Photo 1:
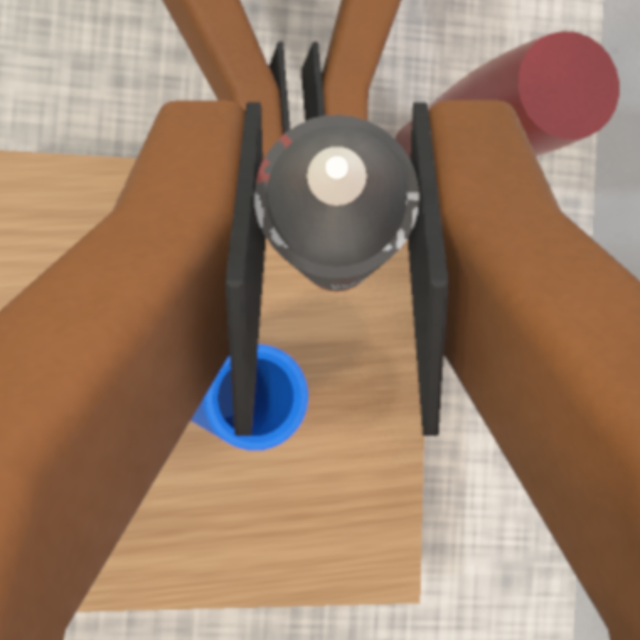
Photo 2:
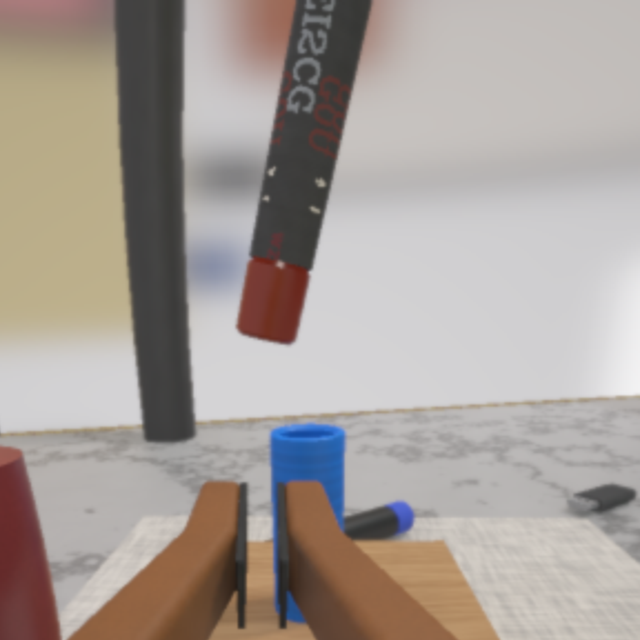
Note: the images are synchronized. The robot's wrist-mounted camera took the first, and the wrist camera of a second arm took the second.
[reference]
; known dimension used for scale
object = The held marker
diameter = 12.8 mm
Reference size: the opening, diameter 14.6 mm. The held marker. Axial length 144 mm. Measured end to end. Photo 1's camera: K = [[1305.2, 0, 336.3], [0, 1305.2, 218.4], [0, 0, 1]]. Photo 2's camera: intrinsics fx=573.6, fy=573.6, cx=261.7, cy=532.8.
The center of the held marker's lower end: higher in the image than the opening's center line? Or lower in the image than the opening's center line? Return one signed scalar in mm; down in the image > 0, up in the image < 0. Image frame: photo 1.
-25.7
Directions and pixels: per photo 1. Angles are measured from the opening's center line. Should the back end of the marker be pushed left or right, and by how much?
Right, 14.1°
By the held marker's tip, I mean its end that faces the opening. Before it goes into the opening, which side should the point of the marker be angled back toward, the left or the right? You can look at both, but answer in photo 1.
It should be angled back toward the left.
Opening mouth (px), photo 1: (257, 397)
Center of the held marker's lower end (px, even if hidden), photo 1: (336, 254)
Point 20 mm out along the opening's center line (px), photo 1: (278, 404)
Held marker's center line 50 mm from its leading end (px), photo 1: (336, 240)
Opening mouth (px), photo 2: (307, 431)
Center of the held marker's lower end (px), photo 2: (265, 339)
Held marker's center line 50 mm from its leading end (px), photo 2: (325, 41)
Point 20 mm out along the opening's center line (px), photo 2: (306, 351)
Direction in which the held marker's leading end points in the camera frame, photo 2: [-0.21, 0.91, 0.37]
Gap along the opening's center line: 24.6 mm
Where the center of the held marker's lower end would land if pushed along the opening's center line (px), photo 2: (268, 456)
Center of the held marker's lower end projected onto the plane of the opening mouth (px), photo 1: (305, 260)
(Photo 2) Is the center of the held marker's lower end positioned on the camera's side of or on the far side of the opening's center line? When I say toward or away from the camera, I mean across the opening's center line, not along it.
Camera's side
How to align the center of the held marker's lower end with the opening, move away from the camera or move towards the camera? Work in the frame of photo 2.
Away
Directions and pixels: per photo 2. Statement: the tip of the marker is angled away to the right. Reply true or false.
false
